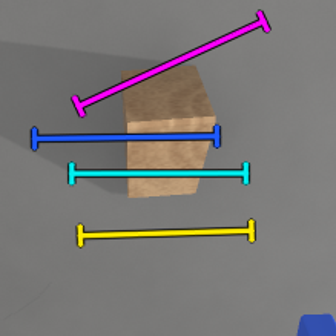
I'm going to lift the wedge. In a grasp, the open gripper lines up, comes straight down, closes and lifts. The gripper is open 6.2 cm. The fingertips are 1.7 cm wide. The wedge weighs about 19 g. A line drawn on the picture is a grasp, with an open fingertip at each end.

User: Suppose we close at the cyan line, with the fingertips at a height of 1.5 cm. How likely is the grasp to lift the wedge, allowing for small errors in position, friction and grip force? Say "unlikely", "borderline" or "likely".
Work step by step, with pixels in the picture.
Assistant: Open fingertips: [71, 173] and [245, 173]
Way in: clear.
The fingers overlap it by 1.0 cm from their tips.
Width at the pads: 2.6 cm
Once gripped, the pads press on it head-on.
Weight: about 19 g
Center of mass: [163, 132], 1.2 cm horizontally from the middle of where it's gripped
The pads can hold that.
Answer: likely
